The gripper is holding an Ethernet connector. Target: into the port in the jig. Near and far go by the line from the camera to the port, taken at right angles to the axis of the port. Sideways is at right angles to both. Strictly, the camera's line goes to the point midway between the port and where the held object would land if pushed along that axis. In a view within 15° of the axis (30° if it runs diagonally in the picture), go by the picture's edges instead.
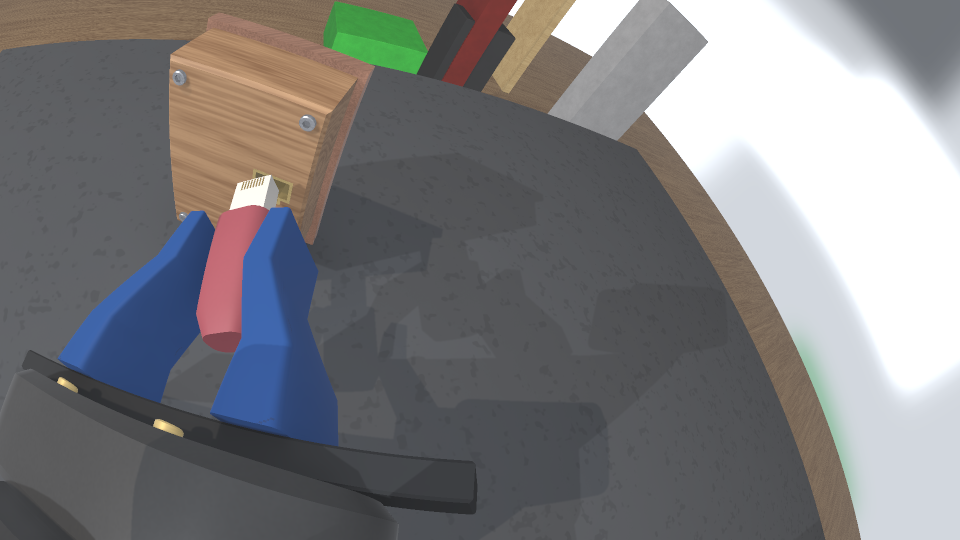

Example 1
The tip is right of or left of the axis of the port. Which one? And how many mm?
Left, 3.6 mm

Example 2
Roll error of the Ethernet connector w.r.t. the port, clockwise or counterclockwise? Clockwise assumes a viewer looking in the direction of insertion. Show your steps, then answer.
Across its tip, its midline runs from (242, 190) to (275, 182)
Matched to the port, that would run from (240, 183) to (276, 189)
So it's rolled about 29° counterclockwise
Final answer: Counterclockwise

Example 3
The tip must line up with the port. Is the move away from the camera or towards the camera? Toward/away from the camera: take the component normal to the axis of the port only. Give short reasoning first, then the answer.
Tip at (258, 186), port at (271, 186)
Gap along the axis ≈ 7.2 mm
Pushed straight in, it lands at (268, 171)
Its miss has a component of 10.3 px towards the camera
Scale that way ≈ 2.16 px/mm
Offset = 10.3 / 2.16 = 4.8 mm
Final answer: Away
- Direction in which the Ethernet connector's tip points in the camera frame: [-0.20, -0.83, 0.52]
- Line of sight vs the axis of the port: 48°
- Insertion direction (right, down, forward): [0.04, -0.78, 0.63]
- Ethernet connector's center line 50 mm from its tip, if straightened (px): (179, 329)
